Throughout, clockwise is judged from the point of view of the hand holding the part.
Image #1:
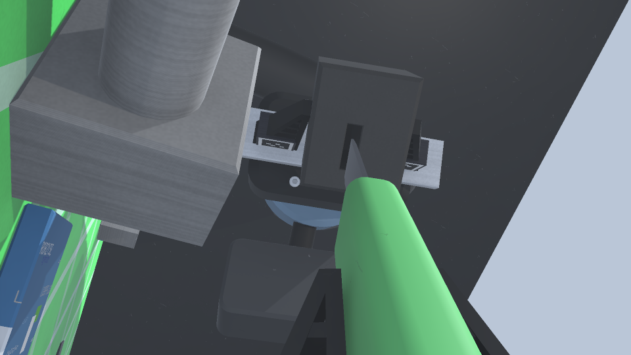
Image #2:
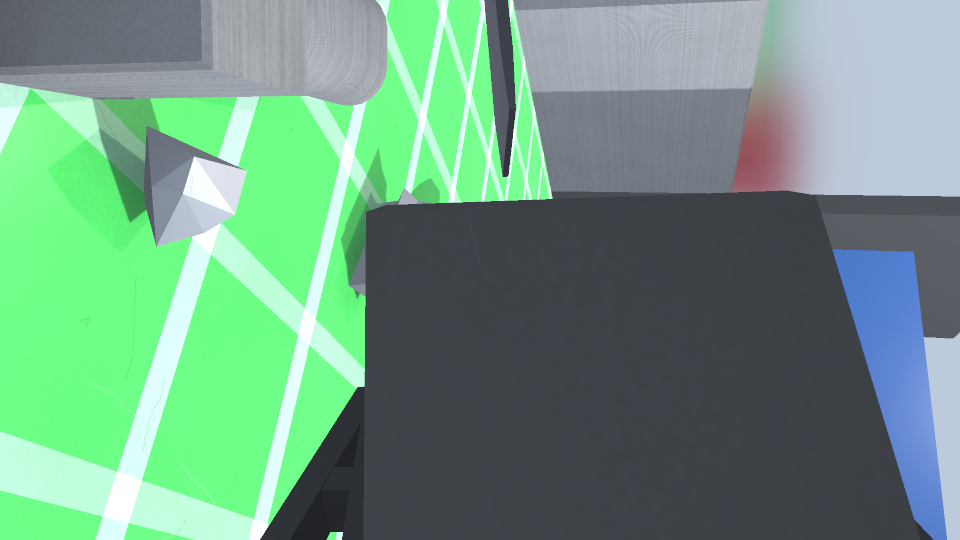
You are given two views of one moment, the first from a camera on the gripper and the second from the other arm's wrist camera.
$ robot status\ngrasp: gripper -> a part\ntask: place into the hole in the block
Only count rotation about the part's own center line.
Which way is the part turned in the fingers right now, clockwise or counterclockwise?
clockwise
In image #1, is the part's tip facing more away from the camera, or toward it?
away
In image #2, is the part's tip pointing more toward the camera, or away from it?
toward
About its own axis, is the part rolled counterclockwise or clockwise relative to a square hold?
clockwise
